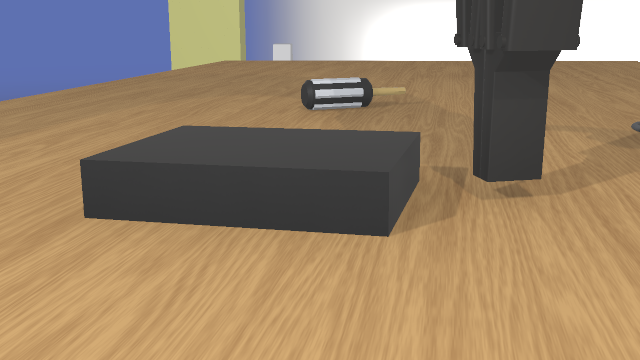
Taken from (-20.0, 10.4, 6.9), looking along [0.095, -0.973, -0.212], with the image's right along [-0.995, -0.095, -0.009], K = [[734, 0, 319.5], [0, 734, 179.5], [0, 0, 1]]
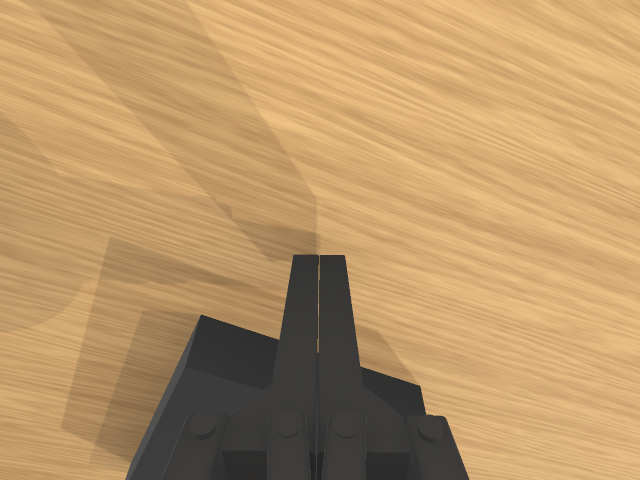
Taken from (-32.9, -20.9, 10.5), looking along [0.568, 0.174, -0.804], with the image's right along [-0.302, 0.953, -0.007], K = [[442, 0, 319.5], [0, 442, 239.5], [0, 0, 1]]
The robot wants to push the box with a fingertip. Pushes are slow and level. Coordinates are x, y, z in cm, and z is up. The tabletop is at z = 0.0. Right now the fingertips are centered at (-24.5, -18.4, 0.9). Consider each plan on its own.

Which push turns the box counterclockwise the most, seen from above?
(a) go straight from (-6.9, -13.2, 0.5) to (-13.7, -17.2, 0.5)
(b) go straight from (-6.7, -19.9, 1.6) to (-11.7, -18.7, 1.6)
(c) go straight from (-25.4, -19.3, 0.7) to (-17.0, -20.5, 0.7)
(c)

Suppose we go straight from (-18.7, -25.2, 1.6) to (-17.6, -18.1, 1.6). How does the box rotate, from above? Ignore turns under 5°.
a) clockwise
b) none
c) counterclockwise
a

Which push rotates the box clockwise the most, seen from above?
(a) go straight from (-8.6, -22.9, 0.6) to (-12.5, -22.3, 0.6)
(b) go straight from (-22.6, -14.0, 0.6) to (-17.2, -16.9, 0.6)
(a)
